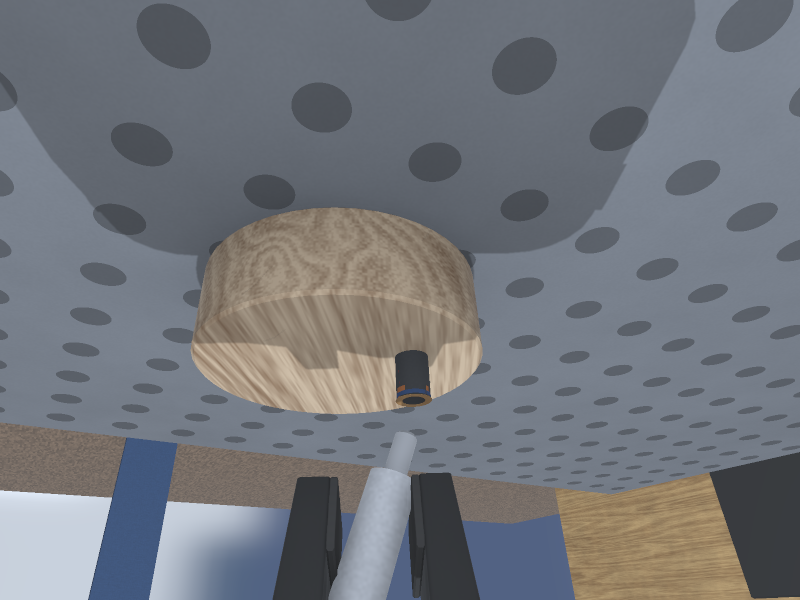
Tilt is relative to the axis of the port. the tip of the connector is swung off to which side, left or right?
right
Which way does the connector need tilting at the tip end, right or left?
Left
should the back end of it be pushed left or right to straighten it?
right
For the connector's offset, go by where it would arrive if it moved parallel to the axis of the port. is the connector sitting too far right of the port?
no
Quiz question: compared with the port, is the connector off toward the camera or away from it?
Toward it
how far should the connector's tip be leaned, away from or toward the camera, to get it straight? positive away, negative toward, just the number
-5°
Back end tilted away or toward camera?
toward
